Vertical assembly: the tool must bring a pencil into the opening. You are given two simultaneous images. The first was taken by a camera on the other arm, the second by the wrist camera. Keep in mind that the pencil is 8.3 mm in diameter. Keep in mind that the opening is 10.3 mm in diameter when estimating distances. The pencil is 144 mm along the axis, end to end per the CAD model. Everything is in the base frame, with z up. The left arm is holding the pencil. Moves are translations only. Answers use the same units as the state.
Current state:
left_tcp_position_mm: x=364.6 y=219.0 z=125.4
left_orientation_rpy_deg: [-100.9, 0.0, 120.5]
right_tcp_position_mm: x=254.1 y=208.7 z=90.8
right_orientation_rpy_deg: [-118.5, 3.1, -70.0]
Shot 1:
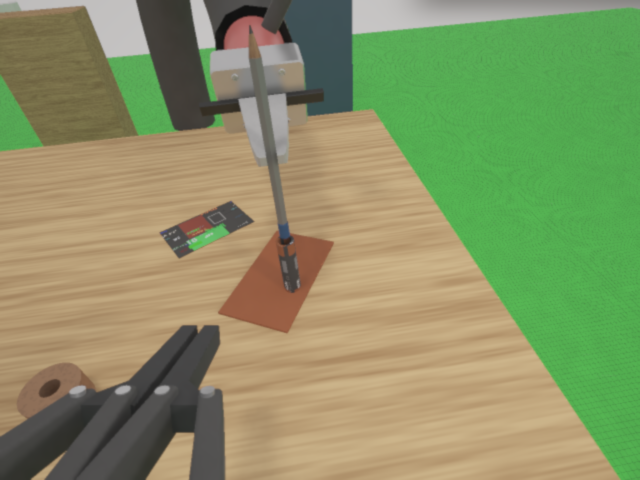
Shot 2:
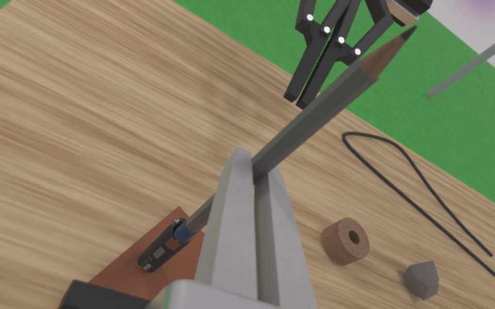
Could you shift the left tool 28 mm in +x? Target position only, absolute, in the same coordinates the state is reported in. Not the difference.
x=392.6 y=219.0 z=125.4
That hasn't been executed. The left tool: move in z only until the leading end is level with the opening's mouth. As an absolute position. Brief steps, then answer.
Now at x=364.6 y=219.0 z=125.4
Move by x=0.0 y=0.0 z=-1.2
x: 364.6 + 0.0 = 364.6
y: 219.0 + 0.0 = 219.0
z: 125.4 - 1.2 = 124.2
=> x=364.6 y=219.0 z=124.2
